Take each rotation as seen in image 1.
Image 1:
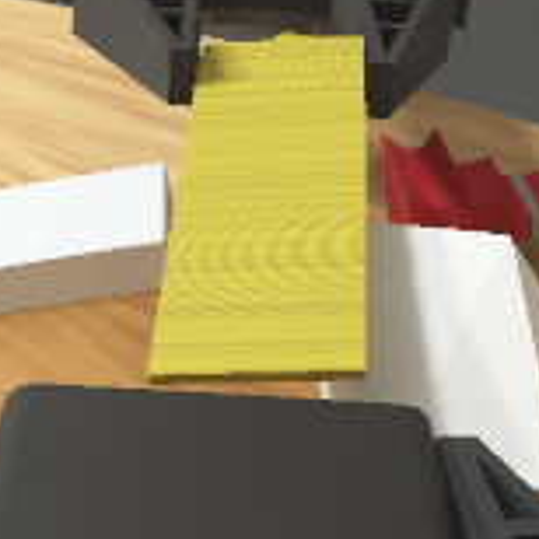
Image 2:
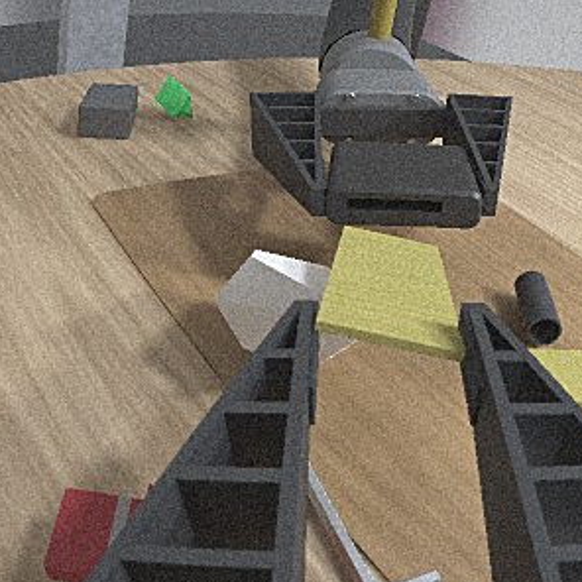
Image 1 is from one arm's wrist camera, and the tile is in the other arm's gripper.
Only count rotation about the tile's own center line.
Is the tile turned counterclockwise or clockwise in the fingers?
Counterclockwise
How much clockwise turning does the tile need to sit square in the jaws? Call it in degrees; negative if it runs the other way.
11
